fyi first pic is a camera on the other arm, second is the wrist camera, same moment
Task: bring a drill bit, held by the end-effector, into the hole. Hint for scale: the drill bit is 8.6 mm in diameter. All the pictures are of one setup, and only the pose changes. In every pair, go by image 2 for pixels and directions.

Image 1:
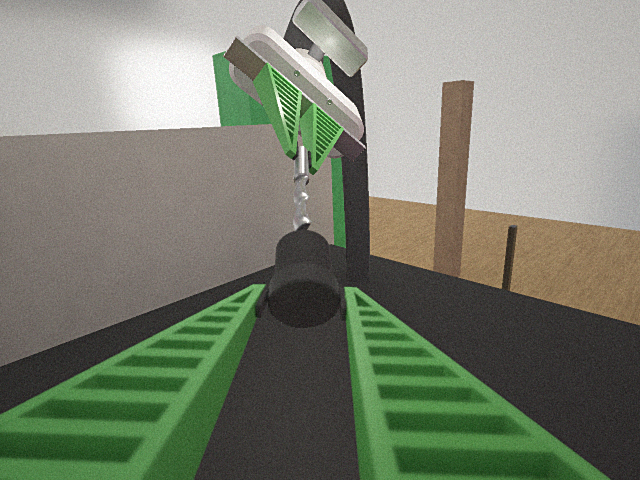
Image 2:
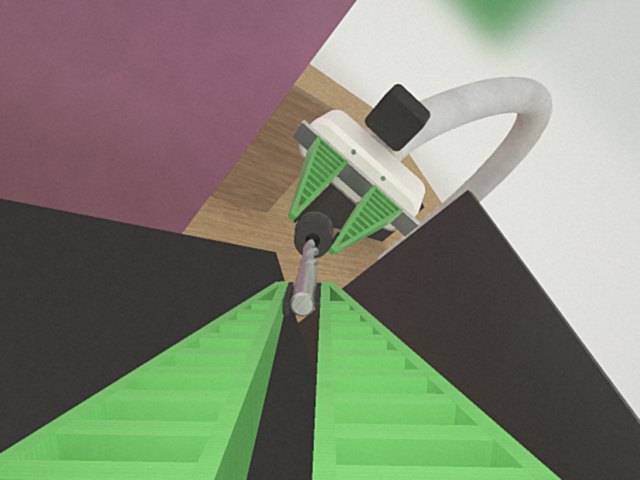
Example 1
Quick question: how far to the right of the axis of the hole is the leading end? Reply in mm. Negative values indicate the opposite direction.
0.0
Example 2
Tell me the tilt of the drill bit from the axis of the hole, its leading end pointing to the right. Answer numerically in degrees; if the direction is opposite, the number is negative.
0.0

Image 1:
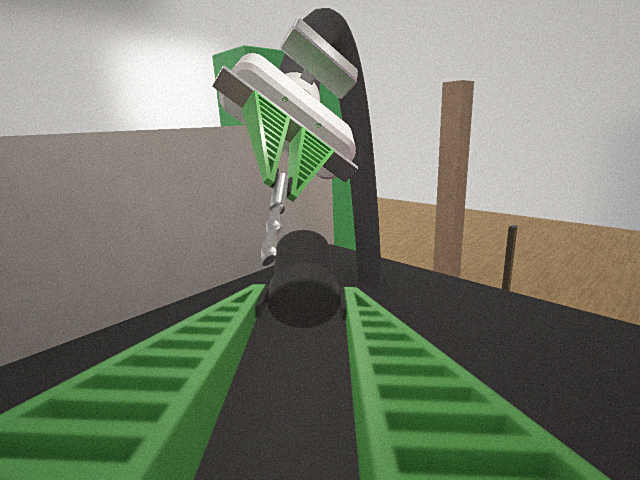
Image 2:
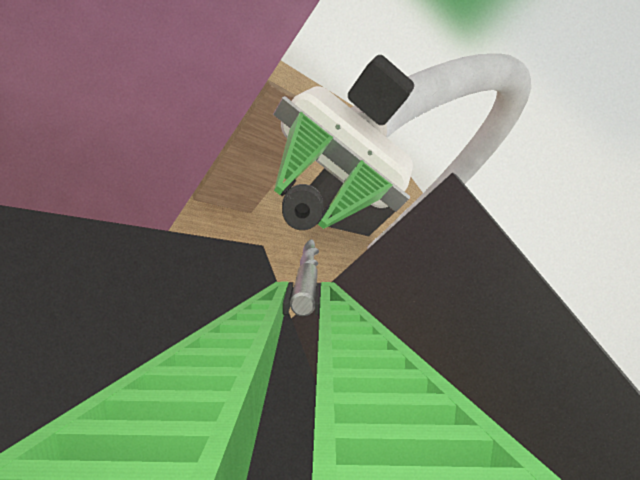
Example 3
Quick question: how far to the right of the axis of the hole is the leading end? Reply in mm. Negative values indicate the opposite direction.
5.1
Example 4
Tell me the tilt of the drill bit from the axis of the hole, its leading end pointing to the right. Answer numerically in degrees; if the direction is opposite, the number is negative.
2.8

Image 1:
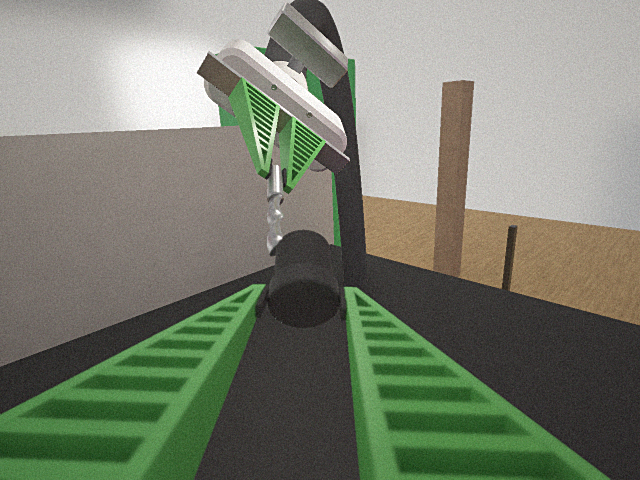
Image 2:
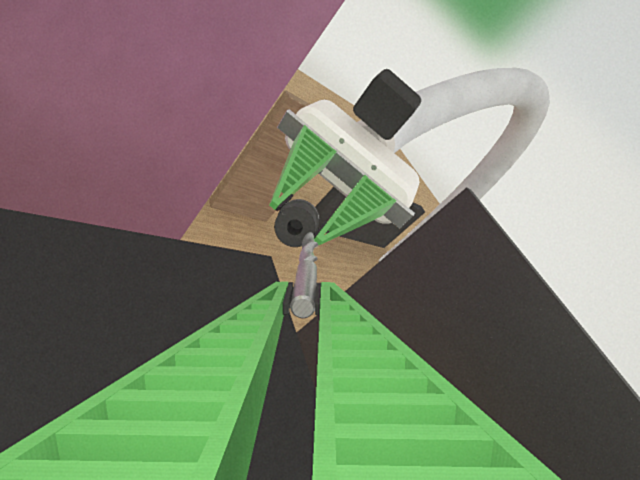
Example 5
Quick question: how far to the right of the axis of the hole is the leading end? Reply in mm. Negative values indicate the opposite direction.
8.7
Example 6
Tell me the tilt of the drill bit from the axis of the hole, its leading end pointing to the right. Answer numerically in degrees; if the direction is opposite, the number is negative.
-0.4
